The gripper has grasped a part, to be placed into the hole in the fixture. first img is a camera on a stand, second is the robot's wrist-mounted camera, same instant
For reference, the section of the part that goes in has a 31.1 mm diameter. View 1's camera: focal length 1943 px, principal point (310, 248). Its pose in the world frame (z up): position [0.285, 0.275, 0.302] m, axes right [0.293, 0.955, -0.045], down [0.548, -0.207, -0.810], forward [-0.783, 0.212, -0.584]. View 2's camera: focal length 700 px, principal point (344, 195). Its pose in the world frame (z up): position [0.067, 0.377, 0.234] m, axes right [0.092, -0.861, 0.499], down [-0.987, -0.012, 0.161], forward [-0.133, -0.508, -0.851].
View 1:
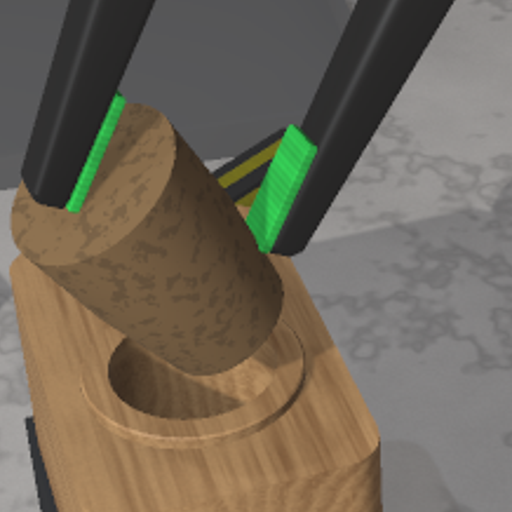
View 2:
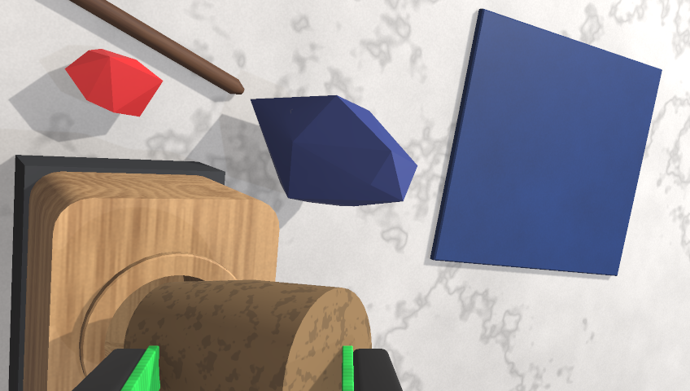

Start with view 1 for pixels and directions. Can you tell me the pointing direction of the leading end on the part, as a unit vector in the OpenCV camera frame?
[0.49, 0.55, 0.68]
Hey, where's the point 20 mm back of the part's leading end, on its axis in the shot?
(163, 255)
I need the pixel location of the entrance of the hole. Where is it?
(192, 363)
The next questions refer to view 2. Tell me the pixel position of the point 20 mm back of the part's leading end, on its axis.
(239, 354)
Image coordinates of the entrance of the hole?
(172, 339)
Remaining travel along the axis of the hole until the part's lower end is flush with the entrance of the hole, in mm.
13.7 mm
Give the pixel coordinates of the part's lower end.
(167, 339)
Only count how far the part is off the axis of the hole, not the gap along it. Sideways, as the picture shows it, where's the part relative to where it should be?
Too far left
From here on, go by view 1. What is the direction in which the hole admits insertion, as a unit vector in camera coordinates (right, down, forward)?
[0.05, 0.81, 0.58]
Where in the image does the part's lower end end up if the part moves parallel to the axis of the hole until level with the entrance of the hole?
(228, 374)
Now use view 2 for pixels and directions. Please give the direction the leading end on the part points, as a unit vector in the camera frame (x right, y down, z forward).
[-0.87, -0.06, 0.49]
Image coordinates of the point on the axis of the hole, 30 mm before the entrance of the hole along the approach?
(214, 388)
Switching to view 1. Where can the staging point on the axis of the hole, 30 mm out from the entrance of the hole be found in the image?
(179, 232)
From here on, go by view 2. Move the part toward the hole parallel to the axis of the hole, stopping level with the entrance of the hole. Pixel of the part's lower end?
(151, 319)
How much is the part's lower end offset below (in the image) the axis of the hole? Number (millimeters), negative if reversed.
-5.9
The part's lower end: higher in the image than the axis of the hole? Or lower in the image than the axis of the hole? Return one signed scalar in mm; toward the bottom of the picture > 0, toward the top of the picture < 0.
-5.9
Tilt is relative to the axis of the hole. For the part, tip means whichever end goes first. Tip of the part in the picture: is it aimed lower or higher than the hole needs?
lower
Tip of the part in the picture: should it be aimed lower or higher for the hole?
higher
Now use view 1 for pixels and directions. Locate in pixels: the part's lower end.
(223, 315)
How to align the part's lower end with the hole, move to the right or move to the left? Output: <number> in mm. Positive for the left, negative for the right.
+6.4
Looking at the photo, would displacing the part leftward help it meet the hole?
Yes
